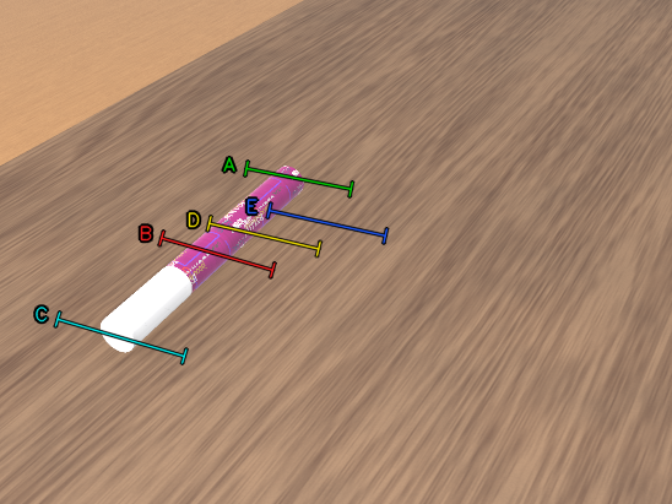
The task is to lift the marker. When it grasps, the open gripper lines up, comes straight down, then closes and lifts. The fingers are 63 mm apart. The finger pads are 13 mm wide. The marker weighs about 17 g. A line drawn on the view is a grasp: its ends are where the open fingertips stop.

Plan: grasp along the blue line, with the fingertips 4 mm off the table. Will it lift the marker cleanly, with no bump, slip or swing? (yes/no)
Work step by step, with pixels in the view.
Open fingertips: (269, 210) and (385, 235)
Way in: a finger hits the marker at (256, 195).
Answer: no
